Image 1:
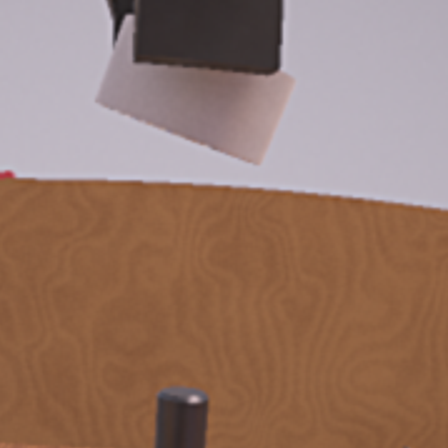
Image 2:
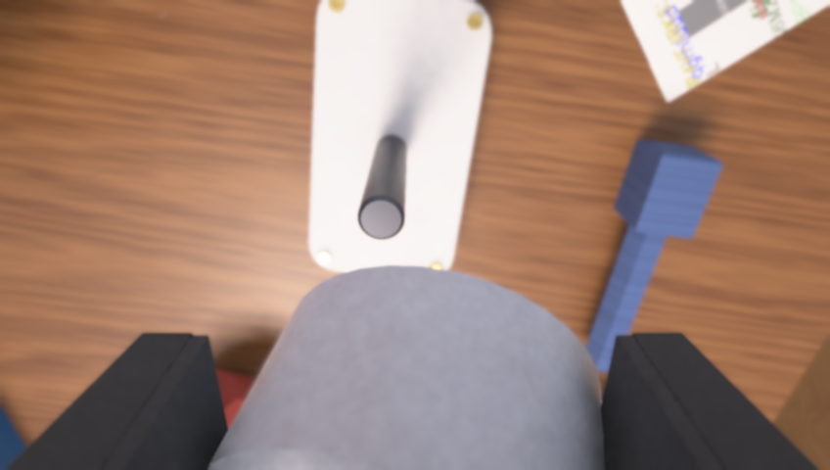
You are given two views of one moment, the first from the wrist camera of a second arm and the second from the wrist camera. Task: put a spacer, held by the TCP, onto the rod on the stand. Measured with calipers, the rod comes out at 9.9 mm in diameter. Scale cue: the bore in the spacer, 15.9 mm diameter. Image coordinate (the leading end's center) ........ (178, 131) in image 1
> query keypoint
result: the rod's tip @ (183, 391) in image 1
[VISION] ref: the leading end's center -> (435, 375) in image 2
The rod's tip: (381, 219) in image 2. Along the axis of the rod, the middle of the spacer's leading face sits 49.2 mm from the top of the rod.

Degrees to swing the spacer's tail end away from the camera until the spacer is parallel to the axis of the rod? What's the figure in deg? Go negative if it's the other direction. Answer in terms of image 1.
11
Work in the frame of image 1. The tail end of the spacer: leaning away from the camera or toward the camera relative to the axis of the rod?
toward
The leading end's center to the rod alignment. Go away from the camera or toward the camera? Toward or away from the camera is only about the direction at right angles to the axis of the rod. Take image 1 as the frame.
toward
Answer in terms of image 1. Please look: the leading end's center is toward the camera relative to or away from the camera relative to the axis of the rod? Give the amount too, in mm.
away, 8.4 mm
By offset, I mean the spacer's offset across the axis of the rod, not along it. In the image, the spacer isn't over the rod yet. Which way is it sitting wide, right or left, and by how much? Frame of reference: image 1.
Left, 3.4 mm
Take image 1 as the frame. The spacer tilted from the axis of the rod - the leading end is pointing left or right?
left
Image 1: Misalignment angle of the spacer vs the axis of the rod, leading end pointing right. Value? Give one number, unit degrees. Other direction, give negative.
-19
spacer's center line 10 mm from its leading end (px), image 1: (197, 83)
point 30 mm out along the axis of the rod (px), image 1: (192, 229)
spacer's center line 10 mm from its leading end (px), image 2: (414, 464)
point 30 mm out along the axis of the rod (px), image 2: (369, 298)
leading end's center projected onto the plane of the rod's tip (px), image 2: (425, 211)
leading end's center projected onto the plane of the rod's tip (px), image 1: (166, 381)
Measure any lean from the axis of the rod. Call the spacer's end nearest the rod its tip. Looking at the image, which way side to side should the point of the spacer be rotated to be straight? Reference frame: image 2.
Left
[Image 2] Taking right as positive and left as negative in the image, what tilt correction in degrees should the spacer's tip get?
-13°
